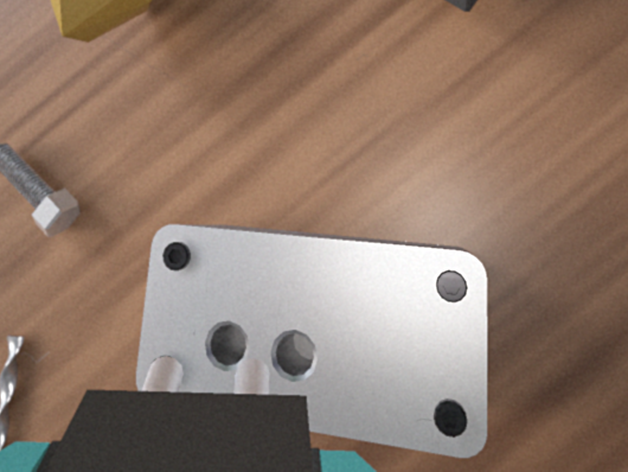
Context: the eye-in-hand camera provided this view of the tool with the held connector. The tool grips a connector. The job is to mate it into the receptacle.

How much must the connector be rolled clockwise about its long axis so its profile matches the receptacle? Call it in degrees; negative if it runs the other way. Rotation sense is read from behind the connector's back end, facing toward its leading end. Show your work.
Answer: Across its leading end, its midline runs from [150, 372] to [269, 375]
Matched to the receptacle, that would run from [150, 371] to [268, 377]
So it's rolled about 1° counterclockwise
Answer: 1

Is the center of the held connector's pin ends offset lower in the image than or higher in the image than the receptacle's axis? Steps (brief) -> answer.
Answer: Leading end at [209, 374], receptacle at [259, 350]
Gap along the axis ≈ 24.2 mm
Pushed straight in, it lands at [255, 343]
Its miss has a component of 6.5 px toward the top of the picture
Scale that way ≈ 6.31 px/mm
Offset = 6.5 / 6.31 = 1.0 mm
Answer: Higher

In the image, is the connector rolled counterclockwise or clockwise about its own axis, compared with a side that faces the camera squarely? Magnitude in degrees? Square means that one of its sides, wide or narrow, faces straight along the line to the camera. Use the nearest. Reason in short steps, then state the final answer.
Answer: Across its leading end, its midline runs from [150, 372] to [269, 375]
Square to the camera, that would run from [150, 362] to [268, 385]
So it's rolled about 10° counterclockwise
Answer: Counterclockwise, 10°

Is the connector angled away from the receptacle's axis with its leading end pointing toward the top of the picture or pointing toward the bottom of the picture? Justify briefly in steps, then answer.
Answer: Leading end at [209, 374]
10 mm back along its center line: [201, 418]
If it were straight, that would be at [182, 391]
The difference has a component of 26.8 px toward the bottom of the picture
At about 9.05 px/mm, that's 26.8 / 9.05 = 3.0 mm
Its back end leans asin(3.0 / 10) = 17° that way, so its leading end points toward the top of the picture
Answer: Up

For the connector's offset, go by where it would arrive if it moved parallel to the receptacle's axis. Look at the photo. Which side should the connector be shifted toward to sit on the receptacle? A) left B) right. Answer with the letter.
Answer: B
